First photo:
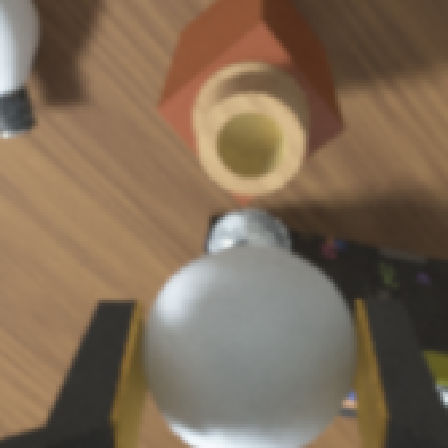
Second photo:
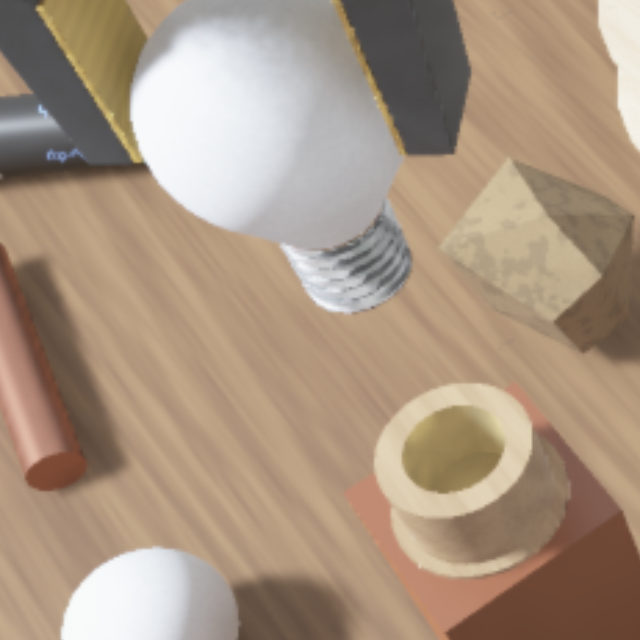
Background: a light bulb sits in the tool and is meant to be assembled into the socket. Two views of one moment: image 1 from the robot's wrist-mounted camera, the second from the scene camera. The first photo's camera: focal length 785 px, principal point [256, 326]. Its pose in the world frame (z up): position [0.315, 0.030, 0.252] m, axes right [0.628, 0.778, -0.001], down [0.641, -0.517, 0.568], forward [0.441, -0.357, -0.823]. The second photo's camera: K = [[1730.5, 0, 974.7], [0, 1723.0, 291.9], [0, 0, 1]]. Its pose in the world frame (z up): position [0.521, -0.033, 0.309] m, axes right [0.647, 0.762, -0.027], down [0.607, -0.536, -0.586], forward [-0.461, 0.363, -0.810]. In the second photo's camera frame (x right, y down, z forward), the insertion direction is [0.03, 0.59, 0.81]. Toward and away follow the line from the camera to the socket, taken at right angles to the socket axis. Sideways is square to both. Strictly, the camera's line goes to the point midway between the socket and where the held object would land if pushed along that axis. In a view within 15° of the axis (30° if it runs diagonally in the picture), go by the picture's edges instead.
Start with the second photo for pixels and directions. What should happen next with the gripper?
It's lined up and straight, so guide it straight in.

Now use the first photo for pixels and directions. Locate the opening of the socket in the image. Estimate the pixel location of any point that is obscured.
[251, 146]

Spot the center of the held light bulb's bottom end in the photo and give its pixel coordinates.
[249, 243]

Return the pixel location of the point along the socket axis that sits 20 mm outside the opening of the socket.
[250, 184]

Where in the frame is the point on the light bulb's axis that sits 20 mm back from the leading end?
[249, 307]

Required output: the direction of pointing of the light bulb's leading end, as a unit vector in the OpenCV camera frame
[-0.01, -0.57, 0.82]

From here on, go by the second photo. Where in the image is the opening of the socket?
[453, 448]

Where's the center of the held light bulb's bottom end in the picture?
[360, 272]

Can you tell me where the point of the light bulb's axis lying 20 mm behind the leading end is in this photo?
[309, 172]

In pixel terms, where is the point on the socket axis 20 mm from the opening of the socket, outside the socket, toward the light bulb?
[415, 375]

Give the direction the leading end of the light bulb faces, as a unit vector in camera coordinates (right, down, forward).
[0.02, 0.59, 0.81]

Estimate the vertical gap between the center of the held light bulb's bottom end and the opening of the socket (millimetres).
44.4

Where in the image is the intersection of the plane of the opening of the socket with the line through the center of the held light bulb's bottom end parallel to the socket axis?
[454, 448]

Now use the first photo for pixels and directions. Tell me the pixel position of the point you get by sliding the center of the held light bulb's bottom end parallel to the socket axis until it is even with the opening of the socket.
[251, 146]
